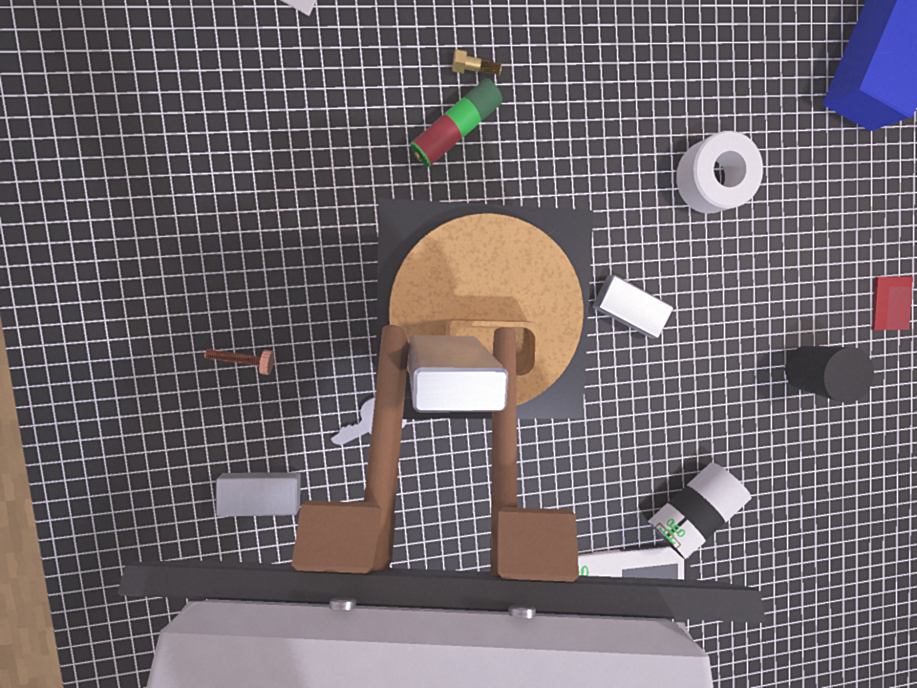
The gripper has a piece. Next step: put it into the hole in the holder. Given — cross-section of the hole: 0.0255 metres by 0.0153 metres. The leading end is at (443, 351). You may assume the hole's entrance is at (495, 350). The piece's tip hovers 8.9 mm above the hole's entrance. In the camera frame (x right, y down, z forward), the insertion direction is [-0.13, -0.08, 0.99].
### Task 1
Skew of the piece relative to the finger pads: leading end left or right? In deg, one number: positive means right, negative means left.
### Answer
-10

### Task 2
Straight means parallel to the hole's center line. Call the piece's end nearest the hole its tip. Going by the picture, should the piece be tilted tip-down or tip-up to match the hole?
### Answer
tip-down

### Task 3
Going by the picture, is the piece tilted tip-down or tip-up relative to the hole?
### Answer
tip-up
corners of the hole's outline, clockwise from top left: (455, 325), (536, 327), (534, 375), (453, 374)
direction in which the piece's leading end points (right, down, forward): [-0.14, -0.19, 0.97]
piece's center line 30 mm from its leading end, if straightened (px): (455, 366)
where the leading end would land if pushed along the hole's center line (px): (440, 348)
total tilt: 6 deg
